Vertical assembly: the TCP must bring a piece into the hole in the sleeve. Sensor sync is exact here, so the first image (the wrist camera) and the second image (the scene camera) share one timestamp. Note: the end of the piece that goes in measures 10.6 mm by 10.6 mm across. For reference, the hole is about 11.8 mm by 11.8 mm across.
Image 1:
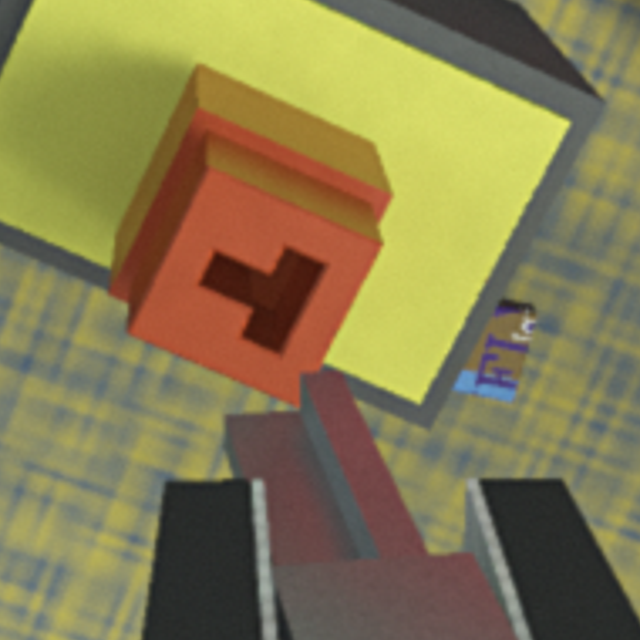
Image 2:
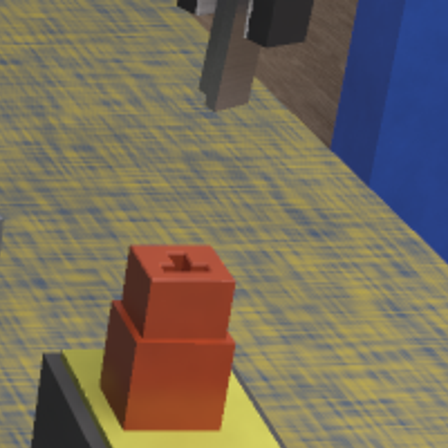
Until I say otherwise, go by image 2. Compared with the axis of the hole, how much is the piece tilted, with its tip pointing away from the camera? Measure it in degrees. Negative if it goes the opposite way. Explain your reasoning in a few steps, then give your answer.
If it were straight, the piece would be seen about 71° from end-on
It's seen about 63° from end-on
Its rear end leans 71 - 63 = 8° closer to the camera, so its tip points farther from the camera
Answer: 8

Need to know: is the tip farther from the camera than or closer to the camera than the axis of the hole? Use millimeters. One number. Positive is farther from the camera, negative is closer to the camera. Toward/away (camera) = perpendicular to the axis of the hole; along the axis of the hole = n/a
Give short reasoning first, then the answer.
Image 2: tip at [217, 98], hole at [182, 262]
Image 1: tip at [281, 427], hole at [254, 290]
Let g be the gap along the axis, d the offset away from image 2's camera, and s the offset to the right in image 2
s ≈ 2.0 mm
In image 2 it looks 39.6 mm out along the axis: 0.92 g + 0.38 d = 39.6
In image 1 it looks 12.5 mm out along the axis: 0.33 g - 0.72 d - 0.61 s = 12.5
Solving: g = 42.8 mm, d = 0.6 mm
Answer: 0.6

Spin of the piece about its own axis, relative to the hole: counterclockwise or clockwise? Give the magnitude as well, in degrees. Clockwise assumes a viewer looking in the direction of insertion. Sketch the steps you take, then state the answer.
Across its tip, its midline runs from [203, 88] to [231, 108]
Matched to the hole, that would run from [211, 87] to [222, 108]
So it's rolled about 25° counterclockwise
Answer: Counterclockwise, 25 degrees

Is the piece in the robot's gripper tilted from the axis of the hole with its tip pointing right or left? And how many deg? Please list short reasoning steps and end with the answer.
Tip at [217, 98]
20 mm back along its center line: [233, 21]
If it were straight, that would be at [230, 16]
The difference has a component of 4.1 px right
At about 4.26 px/mm, that's 4.1 / 4.26 = 1.0 mm
Its rear end leans asin(1.0 / 20) = 3° that way, so its tip points left
Answer: Left, 3 degrees
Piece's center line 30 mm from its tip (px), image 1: [351, 604]
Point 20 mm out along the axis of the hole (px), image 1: [260, 354]
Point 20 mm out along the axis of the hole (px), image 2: [194, 186]
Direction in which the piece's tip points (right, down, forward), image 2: [-0.10, 0.75, 0.65]
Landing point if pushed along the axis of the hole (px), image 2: [190, 262]
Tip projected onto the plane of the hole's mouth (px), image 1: [264, 274]
